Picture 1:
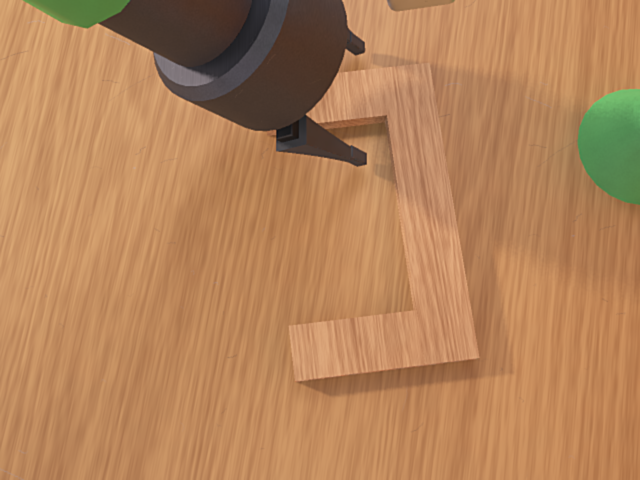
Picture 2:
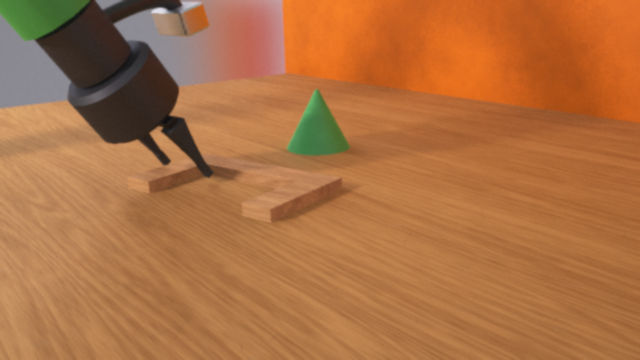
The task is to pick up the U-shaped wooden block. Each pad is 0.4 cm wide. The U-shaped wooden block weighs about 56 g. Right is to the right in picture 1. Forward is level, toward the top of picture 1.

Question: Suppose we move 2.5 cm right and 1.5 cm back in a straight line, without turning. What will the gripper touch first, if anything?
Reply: The U-shaped wooden block
